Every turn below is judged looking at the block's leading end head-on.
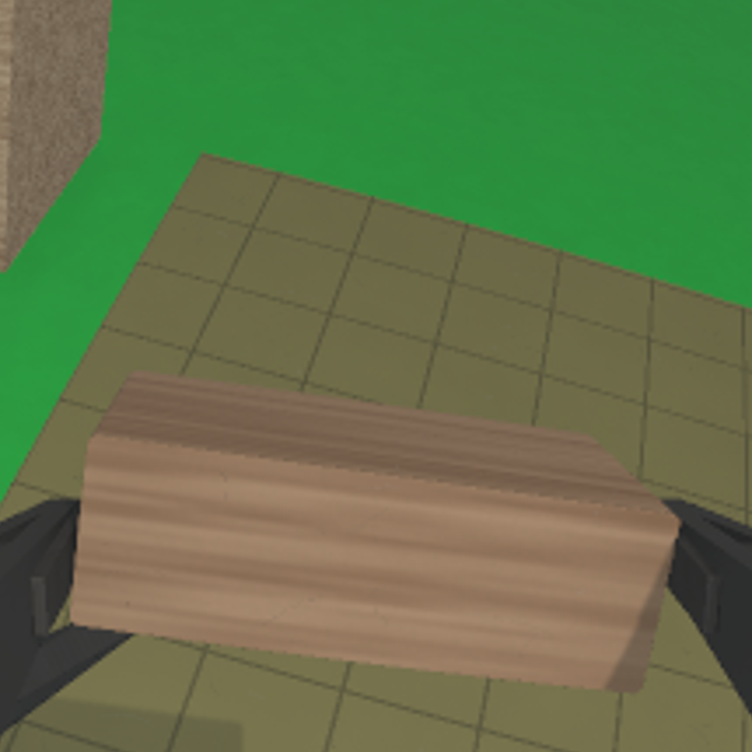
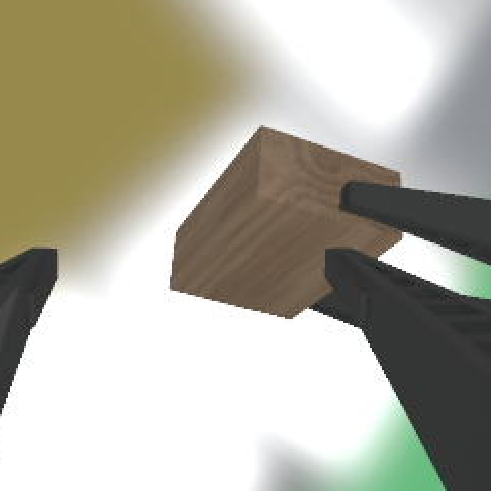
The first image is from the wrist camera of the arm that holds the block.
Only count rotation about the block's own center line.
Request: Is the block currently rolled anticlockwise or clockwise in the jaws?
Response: Anticlockwise
